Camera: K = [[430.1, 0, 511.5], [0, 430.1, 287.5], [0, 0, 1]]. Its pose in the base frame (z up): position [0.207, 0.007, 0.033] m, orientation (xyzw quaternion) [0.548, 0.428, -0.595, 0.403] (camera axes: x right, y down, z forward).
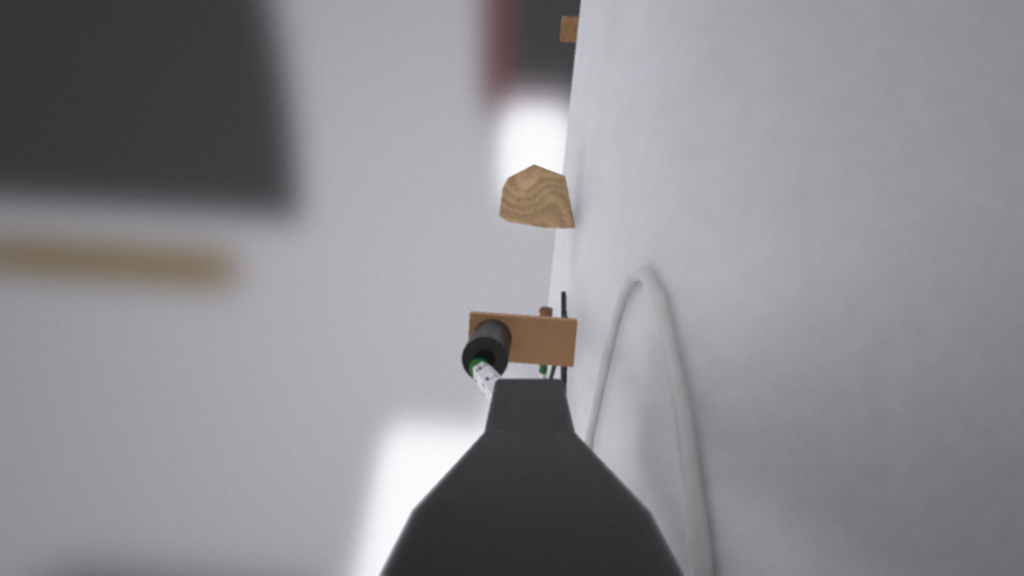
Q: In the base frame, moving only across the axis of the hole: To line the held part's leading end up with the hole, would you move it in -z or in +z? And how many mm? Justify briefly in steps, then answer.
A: Move right ≈ 1.6 mm, along [0.24, -0.12, -0.96]
Move away from the camera ≈ -2.9 mm, along [0.86, -0.43, 0.26]
z: 1.6 × -0.96 + -2.9 × 0.26 = -2.3 mm
So: 2.3 mm -z
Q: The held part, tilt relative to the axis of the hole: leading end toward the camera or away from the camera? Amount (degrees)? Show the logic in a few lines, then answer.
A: Leading end at (478, 367)
30 mm back along its center line: (487, 378)
If it were straight, that would be at (470, 390)
The difference has a component of 15.3 px toward the camera
At about 2.14 px/mm, that's 15.3 / 2.14 = 7.1 mm
Its rear end leans asin(7.1 / 30) = 14° that way, so its leading end points away from the camera
So: 14° away
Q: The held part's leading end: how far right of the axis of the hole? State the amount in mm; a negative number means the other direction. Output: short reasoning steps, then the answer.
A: Leading end at (478, 367), hole at (484, 359)
Gap along the axis ≈ 6.2 mm
Pushed straight in, it lands at (480, 363)
Its miss has a component of 3.1 px left
Scale that way ≈ 1.9 px/mm
Offset = 3.1 / 1.9 = 1.6 mm
So: -1.6
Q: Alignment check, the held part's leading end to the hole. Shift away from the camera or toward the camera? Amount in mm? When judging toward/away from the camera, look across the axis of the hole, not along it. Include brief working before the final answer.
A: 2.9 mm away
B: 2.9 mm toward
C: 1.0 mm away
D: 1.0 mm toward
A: Leading end at (478, 367), hole at (484, 359)
Gap along the axis ≈ 6.2 mm
Pushed straight in, it lands at (480, 363)
Its miss has a component of 5.2 px away from the camera
Scale that way ≈ 1.82 px/mm
Offset = 5.2 / 1.82 = 2.9 mm
So: B
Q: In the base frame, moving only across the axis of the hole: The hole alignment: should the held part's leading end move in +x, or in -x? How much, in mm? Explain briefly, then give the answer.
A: Move right ≈ 1.6 mm, along [0.24, -0.12, -0.96]
Move away from the camera ≈ -2.9 mm, along [0.86, -0.43, 0.26]
x: 1.6 × 0.24 + -2.9 × 0.86 = -2.1 mm
So: 2.1 mm -x
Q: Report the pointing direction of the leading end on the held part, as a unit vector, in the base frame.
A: [-0.26, -0.94, 0.23]
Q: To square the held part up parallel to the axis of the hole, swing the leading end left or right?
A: Right
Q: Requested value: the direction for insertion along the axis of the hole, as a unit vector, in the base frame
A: [-0.45, -0.89, 0.00]
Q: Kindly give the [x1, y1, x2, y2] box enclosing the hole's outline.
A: [474, 349, 495, 369]
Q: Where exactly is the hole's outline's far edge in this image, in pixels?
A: (481, 369)
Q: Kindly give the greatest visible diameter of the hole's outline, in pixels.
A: 22
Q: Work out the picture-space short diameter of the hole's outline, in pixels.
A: 21
